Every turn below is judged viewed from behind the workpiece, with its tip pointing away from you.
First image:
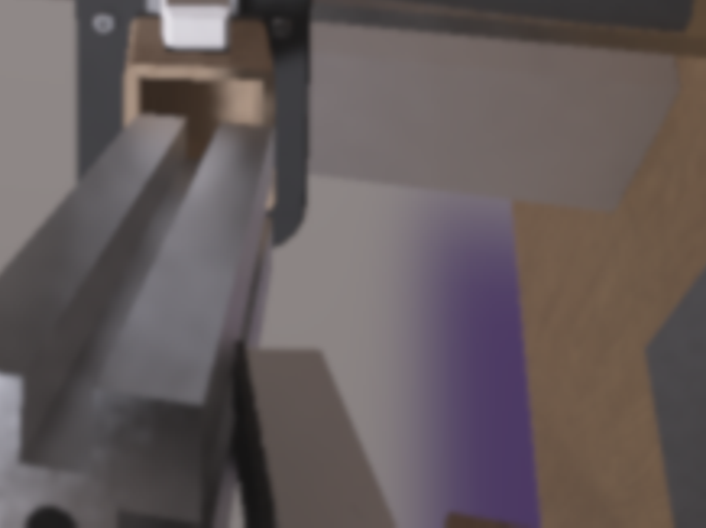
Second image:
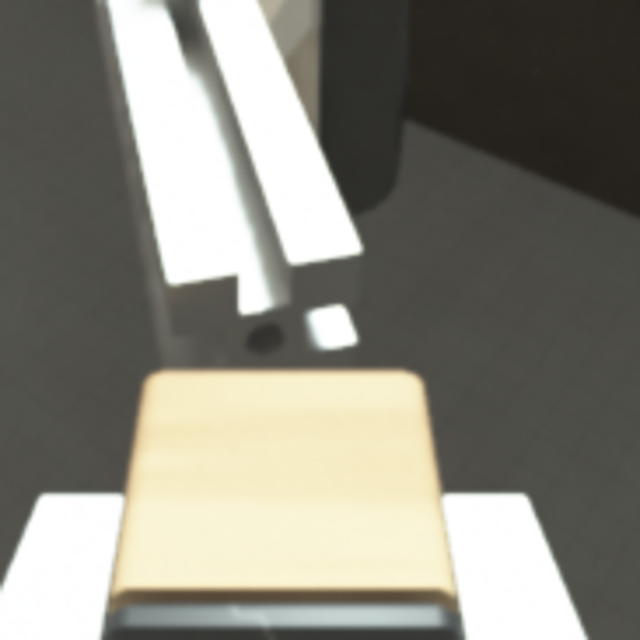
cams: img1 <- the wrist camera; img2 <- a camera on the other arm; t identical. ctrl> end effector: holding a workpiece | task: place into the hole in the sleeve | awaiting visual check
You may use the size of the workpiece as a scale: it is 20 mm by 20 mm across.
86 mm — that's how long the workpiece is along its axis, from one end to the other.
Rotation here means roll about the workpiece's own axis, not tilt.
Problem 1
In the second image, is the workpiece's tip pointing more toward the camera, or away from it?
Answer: Toward
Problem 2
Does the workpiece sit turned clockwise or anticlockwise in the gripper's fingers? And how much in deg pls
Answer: Clockwise, 3°
